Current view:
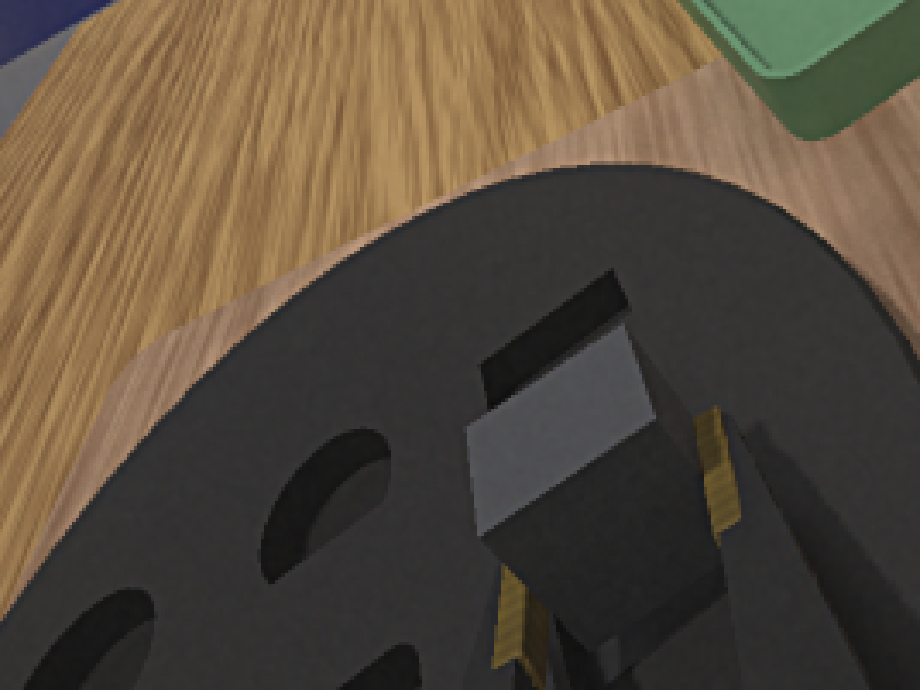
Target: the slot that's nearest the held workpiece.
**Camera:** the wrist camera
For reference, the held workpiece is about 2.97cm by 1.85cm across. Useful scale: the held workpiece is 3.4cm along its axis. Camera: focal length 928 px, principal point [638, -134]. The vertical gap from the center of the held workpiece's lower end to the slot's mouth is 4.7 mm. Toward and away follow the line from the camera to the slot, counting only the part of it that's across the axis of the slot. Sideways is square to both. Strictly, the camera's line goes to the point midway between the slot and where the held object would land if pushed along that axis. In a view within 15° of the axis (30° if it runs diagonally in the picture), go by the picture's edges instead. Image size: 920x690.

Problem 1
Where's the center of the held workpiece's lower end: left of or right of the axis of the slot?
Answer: Right

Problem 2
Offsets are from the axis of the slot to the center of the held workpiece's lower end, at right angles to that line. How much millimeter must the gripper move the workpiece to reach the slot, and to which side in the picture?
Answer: 5.5 mm to the left

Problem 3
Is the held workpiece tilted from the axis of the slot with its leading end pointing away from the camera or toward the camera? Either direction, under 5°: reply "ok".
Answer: ok

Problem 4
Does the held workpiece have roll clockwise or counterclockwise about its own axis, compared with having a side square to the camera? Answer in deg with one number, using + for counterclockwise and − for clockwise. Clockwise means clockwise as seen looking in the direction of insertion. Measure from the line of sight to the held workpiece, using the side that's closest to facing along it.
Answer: -21.2

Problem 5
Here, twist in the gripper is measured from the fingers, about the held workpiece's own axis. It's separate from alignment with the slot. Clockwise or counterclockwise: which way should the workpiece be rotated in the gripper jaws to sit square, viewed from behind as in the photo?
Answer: Clockwise

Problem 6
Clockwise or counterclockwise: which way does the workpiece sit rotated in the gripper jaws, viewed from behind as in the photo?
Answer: Counterclockwise

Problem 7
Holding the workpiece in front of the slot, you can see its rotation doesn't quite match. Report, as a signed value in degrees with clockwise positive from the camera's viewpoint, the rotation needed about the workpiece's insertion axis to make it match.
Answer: -4.1 degrees

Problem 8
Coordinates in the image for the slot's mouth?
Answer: [634, 572]

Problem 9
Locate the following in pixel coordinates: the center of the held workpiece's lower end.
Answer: [654, 540]

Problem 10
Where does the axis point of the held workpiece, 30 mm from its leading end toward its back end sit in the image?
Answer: [567, 436]

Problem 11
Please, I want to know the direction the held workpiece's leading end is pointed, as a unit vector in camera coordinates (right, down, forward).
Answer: [0.45, 0.81, 0.38]

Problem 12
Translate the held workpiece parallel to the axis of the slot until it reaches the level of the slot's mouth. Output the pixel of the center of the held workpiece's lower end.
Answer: [667, 555]
